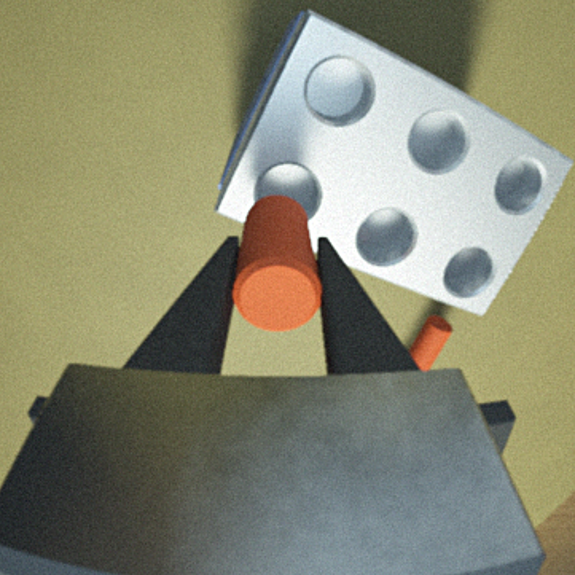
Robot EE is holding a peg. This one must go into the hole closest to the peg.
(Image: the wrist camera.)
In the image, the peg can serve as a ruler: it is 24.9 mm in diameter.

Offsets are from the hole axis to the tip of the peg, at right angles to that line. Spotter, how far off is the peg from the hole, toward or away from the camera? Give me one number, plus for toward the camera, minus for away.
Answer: -6 mm
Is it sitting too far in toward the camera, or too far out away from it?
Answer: Too far out away from it
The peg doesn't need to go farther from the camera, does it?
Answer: No, it doesn't.
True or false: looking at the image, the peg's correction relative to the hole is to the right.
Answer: True
